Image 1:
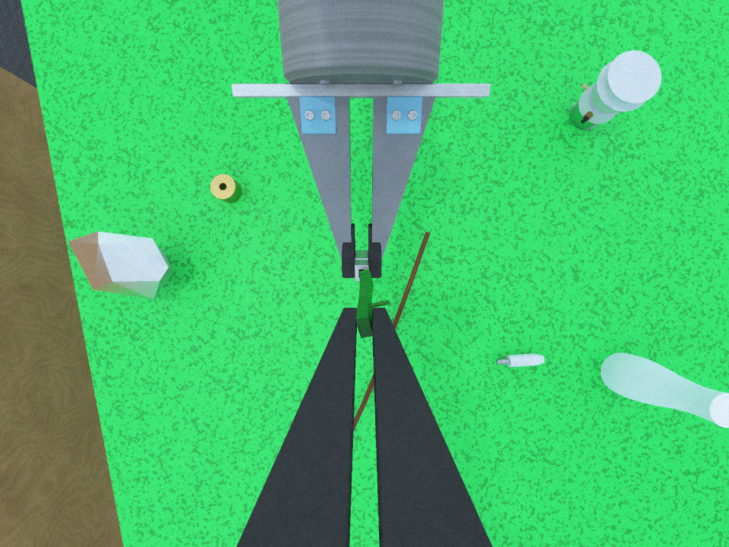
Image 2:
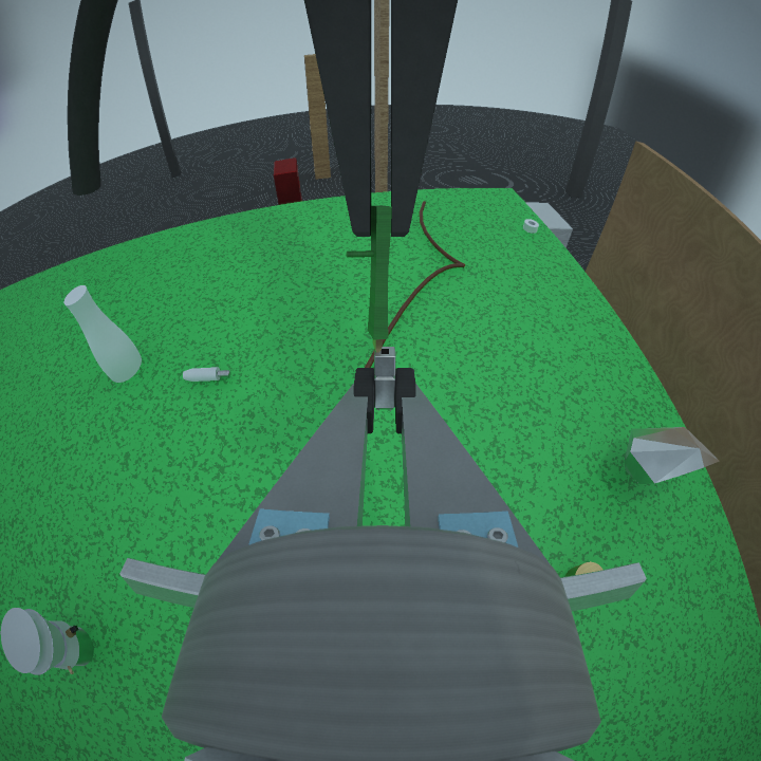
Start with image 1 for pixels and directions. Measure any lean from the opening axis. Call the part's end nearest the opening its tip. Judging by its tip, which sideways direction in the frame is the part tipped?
Right

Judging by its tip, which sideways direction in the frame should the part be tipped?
Left

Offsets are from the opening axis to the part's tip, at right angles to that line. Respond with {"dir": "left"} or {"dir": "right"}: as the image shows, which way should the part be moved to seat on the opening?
{"dir": "left"}

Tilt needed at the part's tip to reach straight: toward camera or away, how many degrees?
Toward, 1.6°

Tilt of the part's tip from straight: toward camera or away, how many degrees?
Away, 1.6°
